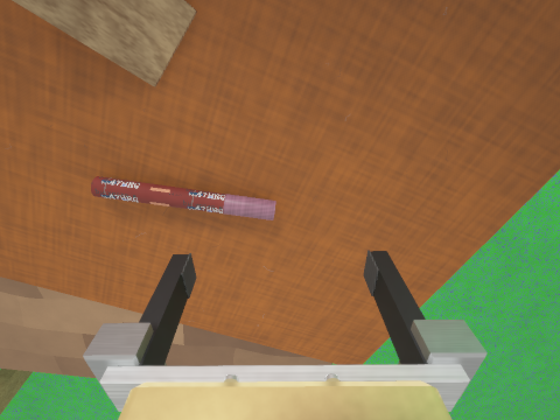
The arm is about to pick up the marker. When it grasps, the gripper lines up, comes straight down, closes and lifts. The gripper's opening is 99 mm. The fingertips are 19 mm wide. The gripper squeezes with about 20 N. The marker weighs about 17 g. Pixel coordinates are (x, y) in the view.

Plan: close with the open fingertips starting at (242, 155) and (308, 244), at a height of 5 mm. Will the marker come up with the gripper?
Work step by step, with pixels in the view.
Way in: clear.
The fingers overlap it by 12 mm from their tips.
They meet a corner or a slope.
That's too steep for friction to hold.
Answer: No
